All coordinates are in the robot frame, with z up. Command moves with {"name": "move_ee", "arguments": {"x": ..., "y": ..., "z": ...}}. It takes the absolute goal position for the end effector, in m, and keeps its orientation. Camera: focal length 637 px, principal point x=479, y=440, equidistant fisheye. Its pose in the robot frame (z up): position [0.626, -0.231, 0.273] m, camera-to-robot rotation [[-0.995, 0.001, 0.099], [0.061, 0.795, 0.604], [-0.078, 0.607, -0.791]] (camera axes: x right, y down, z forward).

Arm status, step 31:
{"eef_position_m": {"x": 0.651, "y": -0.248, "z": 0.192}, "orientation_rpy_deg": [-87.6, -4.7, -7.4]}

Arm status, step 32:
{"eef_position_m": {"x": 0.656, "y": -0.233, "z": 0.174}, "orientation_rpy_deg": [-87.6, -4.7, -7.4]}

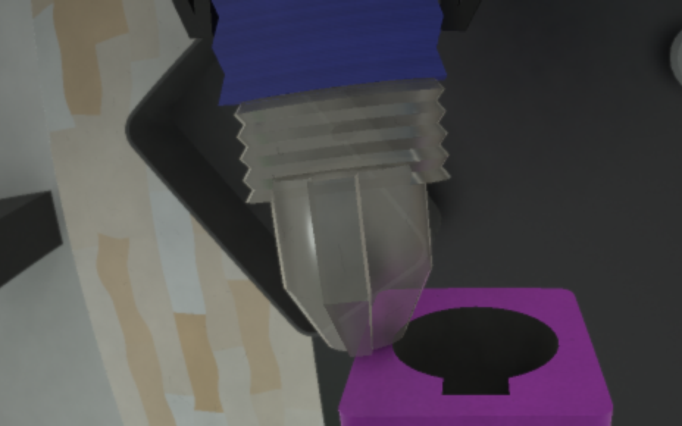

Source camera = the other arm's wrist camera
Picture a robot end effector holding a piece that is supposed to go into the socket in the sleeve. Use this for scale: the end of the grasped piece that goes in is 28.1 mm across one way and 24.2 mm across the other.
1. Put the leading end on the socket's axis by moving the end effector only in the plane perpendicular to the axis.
{"name": "move_ee", "arguments": {"x": 0.638, "y": -0.232, "z": 0.173}}
